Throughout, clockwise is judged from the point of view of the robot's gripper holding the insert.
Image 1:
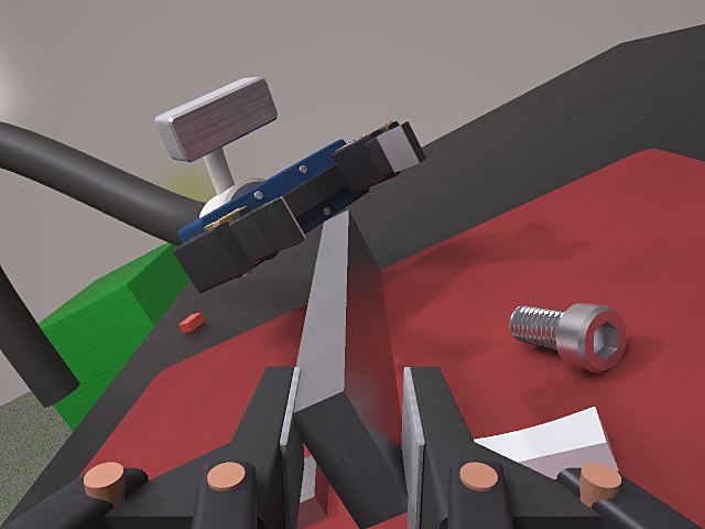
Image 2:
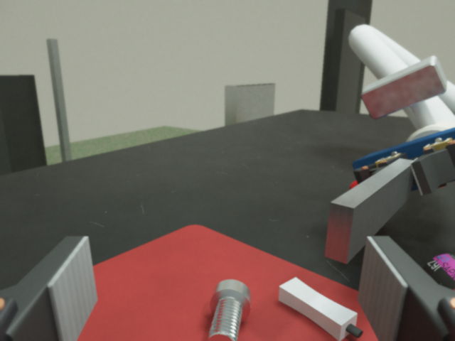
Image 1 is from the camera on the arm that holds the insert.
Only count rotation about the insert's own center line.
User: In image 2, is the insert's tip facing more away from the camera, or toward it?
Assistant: Toward

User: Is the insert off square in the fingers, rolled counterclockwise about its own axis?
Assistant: Yes
